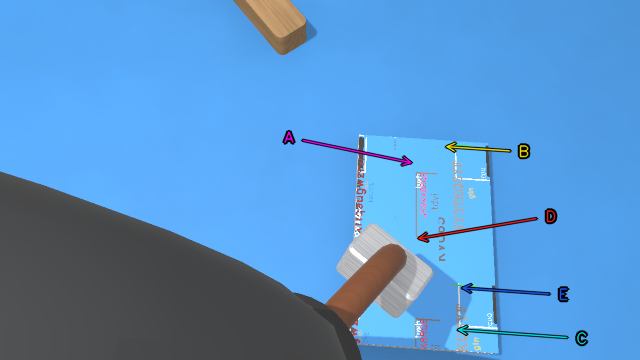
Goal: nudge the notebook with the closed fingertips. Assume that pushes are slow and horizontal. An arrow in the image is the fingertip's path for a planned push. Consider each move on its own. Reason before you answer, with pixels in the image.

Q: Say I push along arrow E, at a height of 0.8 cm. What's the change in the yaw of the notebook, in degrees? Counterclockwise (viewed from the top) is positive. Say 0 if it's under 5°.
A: Center of mass: (422, 238)
Path: (549, 294) to (463, 287)
Looking along the push, its line passes 3.3 cm left of the center of mass.
Pushing on the left turns it clockwise.
Answer: -14

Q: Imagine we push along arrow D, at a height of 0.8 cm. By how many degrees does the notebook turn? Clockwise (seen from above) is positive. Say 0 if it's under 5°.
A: Center of mass: (422, 238)
Path: (536, 218) to (419, 238)
The line of the push goes through the center of mass.
That leaves almost no lever to turn it.
Answer: 0
